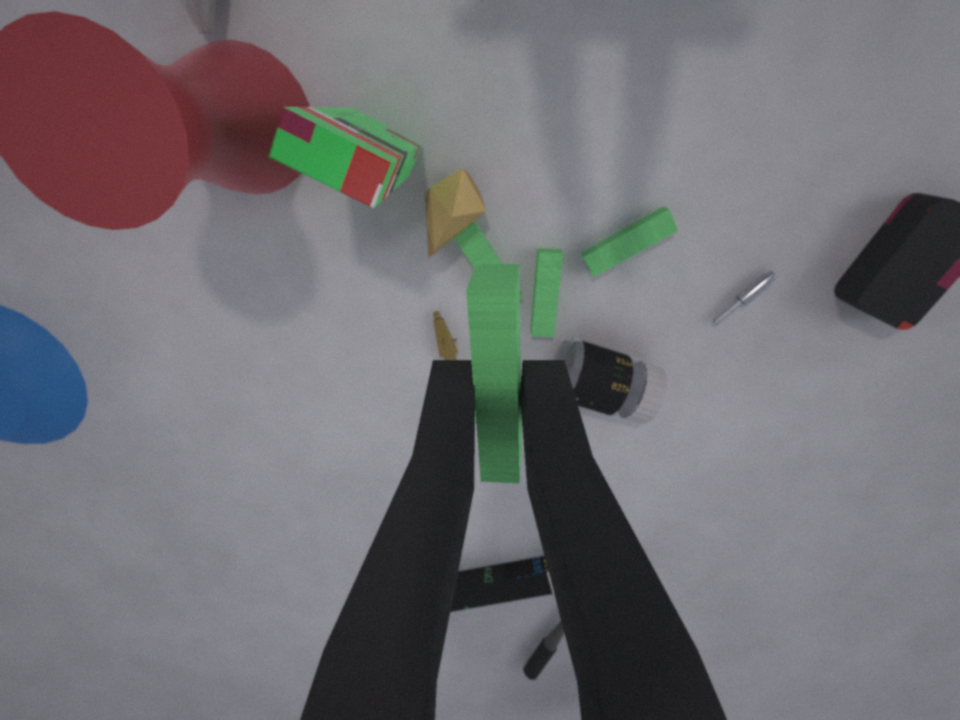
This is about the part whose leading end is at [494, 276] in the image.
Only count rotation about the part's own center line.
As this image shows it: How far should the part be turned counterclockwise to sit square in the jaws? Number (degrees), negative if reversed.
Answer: +7
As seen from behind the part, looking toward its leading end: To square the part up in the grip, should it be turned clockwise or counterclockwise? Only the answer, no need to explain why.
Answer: Clockwise
